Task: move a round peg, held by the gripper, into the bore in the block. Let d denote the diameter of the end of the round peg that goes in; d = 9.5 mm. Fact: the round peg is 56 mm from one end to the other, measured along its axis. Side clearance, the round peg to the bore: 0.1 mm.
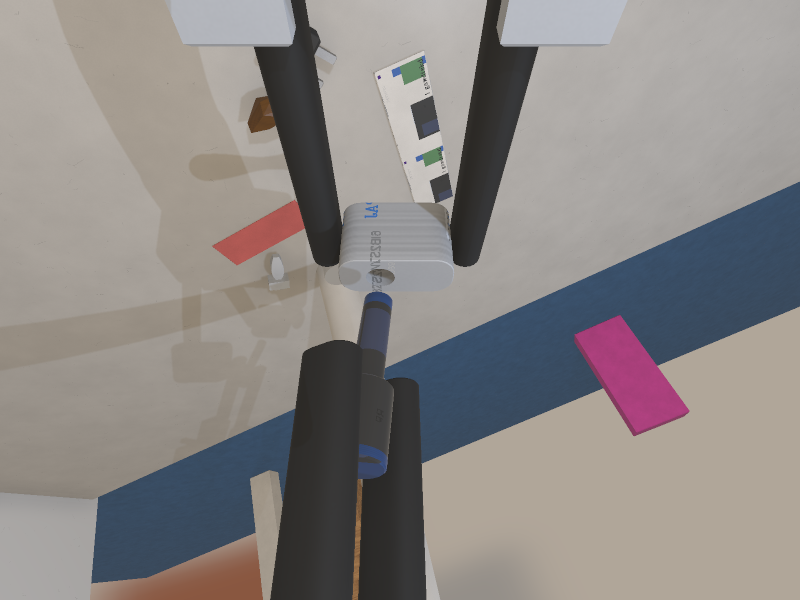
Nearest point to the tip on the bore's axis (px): [379, 296]
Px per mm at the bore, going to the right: 3.0
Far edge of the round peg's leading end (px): [378, 310]
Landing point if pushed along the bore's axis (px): [379, 282]
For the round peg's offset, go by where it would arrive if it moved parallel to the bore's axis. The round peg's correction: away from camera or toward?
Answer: Toward the camera.
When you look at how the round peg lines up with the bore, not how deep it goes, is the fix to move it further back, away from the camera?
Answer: No
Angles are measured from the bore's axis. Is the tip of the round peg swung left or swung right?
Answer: It's swung right.
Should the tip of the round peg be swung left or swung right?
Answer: It should be swung left.
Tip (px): [378, 301]
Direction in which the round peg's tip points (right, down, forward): [0.08, -0.74, 0.66]
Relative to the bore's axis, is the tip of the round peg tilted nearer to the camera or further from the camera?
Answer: Further
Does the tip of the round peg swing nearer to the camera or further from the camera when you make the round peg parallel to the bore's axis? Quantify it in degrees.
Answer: Nearer, 7.9°
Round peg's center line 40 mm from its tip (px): [362, 410]
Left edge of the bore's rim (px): [366, 277]
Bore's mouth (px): [380, 277]
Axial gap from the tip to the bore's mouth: 0.0077 m
